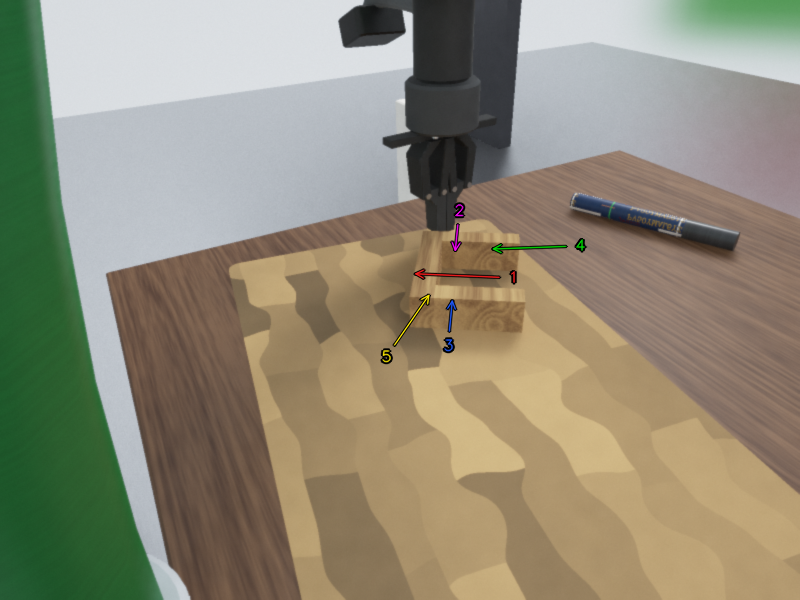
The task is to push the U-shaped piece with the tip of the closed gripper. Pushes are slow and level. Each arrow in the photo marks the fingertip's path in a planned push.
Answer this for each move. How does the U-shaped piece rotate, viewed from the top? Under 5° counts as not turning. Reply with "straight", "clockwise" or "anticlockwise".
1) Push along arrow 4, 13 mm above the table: anticlockwise
